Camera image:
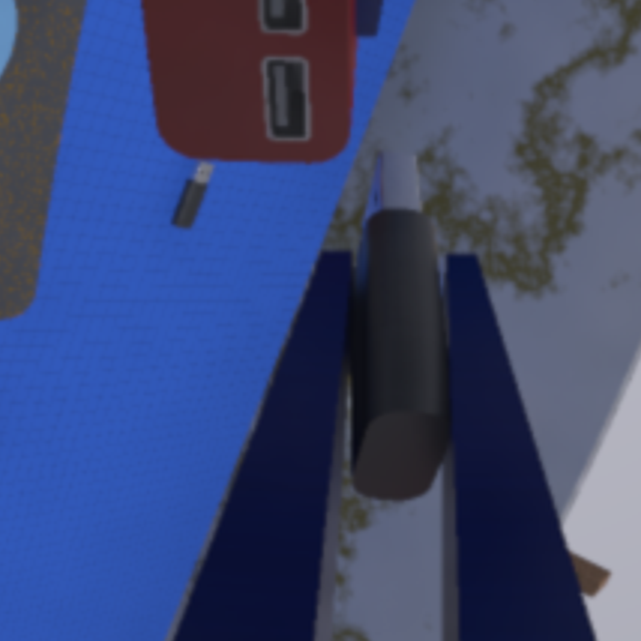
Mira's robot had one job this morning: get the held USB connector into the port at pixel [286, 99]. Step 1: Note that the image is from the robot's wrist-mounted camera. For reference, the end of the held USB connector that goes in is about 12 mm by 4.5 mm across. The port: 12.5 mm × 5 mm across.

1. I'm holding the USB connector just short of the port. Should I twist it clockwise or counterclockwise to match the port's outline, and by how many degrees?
Counterclockwise, 10 degrees.
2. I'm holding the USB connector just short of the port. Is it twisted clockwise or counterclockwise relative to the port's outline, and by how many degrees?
Clockwise, 10 degrees.
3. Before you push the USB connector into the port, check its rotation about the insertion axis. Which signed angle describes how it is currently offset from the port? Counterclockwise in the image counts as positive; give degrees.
-10°
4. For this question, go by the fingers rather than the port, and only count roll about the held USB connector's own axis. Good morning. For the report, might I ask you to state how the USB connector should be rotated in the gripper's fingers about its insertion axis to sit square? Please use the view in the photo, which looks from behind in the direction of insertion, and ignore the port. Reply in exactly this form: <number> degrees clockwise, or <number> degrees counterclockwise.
10 degrees counterclockwise
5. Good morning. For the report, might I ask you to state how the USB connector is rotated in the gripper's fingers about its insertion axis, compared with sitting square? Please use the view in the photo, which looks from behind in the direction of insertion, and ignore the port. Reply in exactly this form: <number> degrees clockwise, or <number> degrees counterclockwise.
10 degrees clockwise
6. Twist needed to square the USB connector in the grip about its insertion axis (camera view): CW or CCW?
CCW
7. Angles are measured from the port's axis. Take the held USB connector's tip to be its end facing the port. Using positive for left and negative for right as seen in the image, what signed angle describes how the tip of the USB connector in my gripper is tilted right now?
2°
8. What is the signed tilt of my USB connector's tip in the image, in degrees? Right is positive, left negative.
-2°
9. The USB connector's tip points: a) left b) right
a
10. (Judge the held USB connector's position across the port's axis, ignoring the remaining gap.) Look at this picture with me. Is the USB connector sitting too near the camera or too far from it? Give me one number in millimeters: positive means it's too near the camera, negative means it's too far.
-1.8 mm
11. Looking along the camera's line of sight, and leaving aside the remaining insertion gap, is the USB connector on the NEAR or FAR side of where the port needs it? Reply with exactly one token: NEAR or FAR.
FAR
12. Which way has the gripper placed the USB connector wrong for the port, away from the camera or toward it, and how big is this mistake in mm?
Away from the camera, 1.8 mm.
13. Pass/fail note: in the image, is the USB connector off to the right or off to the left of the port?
Off to the right
